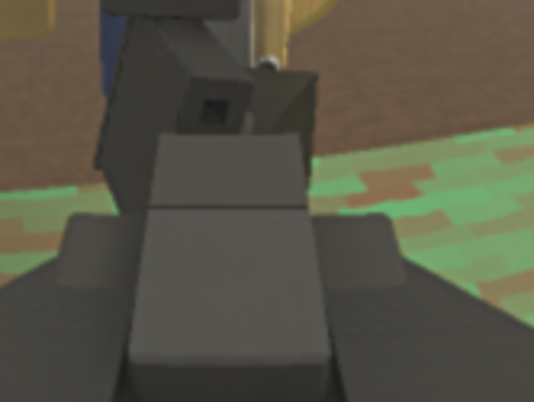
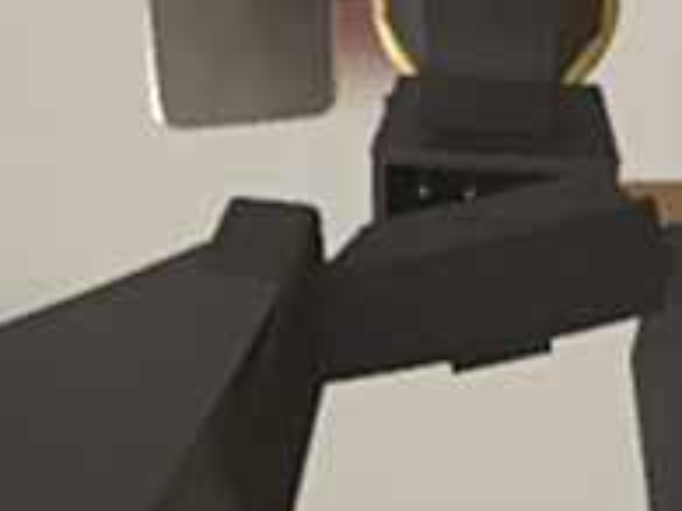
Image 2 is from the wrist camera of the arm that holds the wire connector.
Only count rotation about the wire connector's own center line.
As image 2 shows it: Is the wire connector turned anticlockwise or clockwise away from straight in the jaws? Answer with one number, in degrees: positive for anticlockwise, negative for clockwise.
17
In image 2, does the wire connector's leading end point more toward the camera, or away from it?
away
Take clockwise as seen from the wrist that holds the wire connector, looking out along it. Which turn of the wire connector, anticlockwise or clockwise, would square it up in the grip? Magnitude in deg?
17 degrees clockwise
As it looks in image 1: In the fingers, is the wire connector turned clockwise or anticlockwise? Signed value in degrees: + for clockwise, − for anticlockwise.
17
